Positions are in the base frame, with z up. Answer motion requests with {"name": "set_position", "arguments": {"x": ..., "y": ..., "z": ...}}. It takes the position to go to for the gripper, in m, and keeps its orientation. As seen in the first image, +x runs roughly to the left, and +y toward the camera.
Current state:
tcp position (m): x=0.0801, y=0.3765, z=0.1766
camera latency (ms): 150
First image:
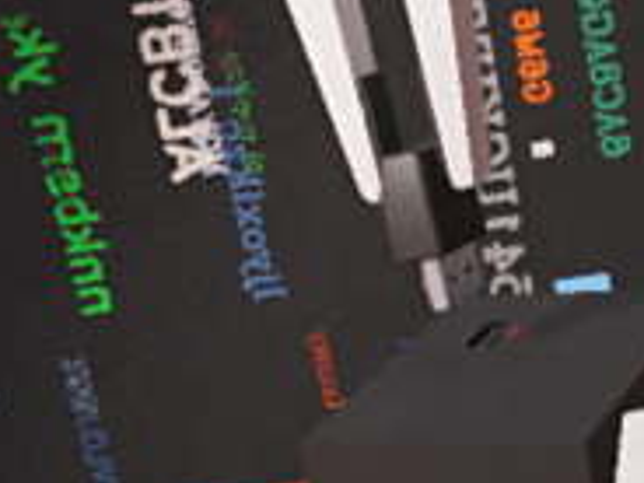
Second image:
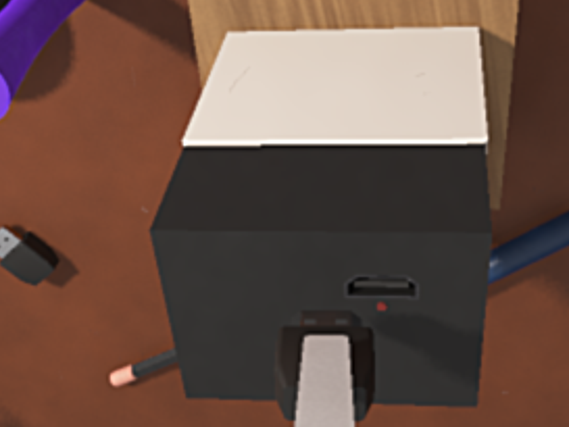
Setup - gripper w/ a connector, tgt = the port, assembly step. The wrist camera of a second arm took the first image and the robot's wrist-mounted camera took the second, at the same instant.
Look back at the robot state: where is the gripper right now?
x=0.0801, y=0.3765, z=0.1766
